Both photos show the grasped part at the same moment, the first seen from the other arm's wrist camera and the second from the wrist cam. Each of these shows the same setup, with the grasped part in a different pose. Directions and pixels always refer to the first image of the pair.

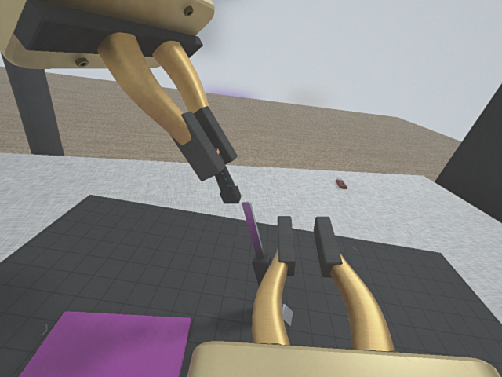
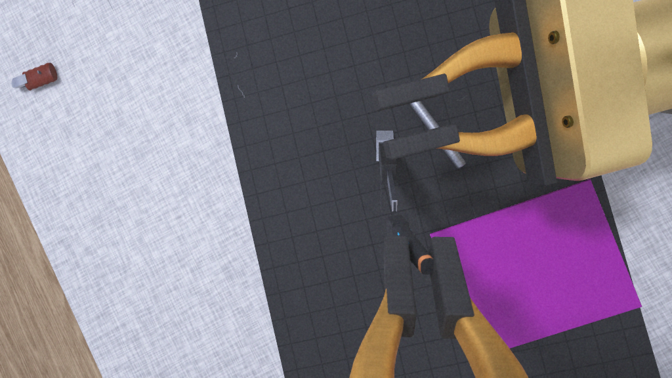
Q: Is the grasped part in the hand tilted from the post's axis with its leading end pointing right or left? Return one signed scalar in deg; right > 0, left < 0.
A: 5
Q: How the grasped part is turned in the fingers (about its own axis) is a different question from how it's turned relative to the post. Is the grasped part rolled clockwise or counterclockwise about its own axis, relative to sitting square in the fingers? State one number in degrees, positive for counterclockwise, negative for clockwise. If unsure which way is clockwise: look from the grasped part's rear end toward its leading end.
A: 3
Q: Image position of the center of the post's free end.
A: [246, 202]

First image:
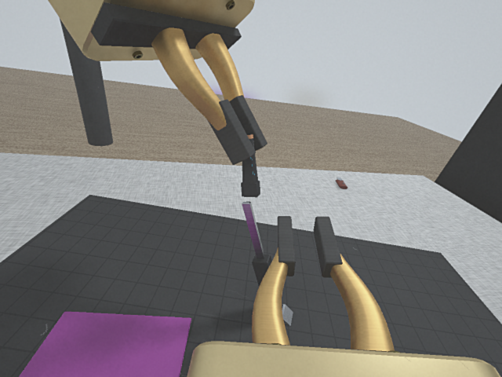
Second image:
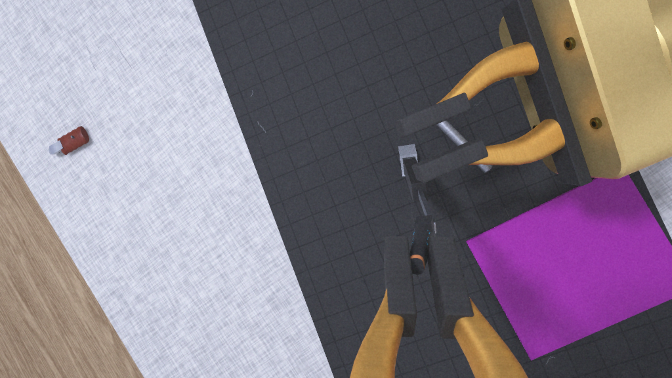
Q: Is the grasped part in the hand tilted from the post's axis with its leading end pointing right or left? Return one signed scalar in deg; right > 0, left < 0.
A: -10
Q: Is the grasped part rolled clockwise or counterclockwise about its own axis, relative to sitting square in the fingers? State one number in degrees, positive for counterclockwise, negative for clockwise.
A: 10
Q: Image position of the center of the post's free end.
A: [246, 202]

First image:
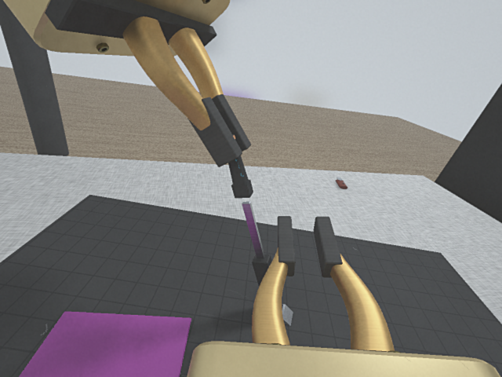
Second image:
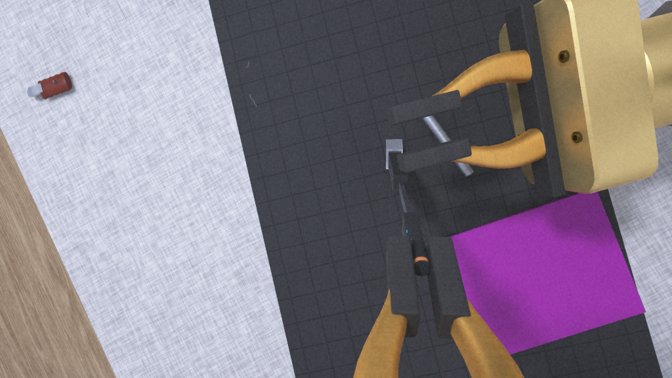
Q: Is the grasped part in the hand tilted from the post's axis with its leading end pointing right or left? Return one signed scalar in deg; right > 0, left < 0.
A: 0
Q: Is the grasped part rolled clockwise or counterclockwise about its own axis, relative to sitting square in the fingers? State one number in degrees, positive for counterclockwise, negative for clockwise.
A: 0
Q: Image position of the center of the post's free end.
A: [246, 202]

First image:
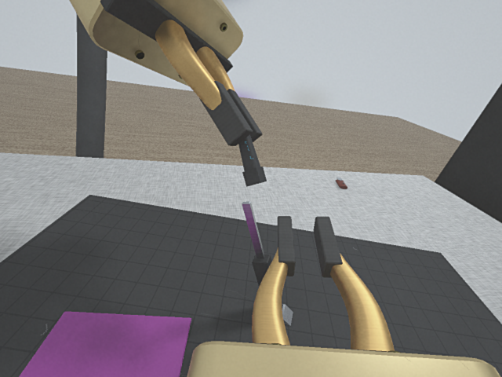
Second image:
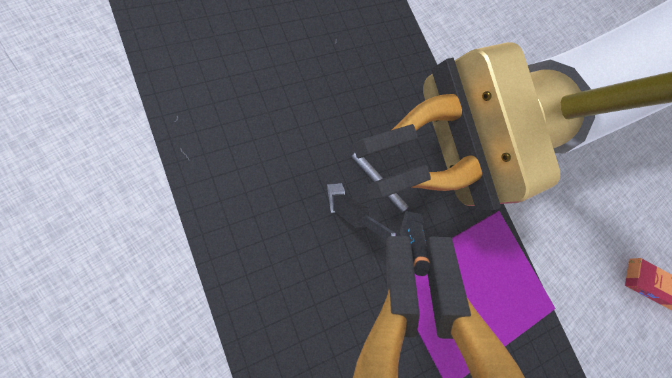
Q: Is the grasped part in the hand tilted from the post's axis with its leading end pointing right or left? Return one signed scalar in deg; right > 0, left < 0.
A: 1
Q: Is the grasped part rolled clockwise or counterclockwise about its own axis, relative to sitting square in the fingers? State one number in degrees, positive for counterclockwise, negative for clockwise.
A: -12
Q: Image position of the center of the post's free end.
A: [246, 202]

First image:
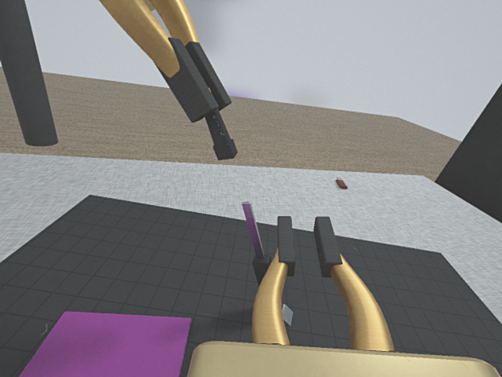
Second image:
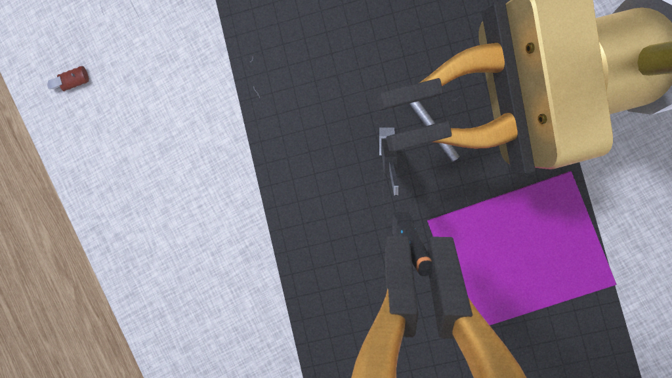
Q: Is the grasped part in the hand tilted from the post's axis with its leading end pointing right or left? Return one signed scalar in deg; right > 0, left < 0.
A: 5
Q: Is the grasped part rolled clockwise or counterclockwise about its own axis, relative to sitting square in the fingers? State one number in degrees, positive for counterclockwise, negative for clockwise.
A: 0
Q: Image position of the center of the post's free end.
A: [246, 202]

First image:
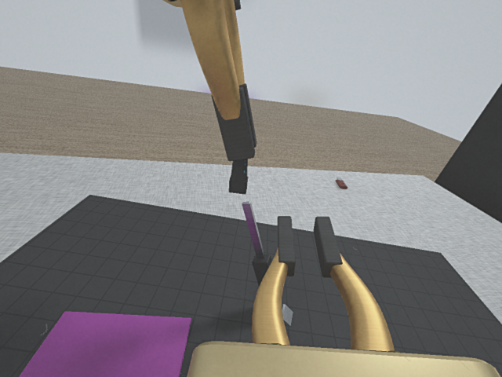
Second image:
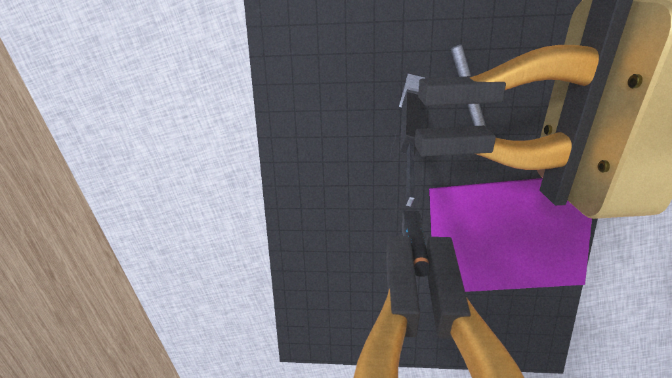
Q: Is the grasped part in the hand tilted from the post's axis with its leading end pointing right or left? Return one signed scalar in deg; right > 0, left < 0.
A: -17
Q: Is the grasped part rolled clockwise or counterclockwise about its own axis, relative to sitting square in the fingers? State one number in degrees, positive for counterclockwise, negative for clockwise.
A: 0
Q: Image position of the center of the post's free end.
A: [246, 202]
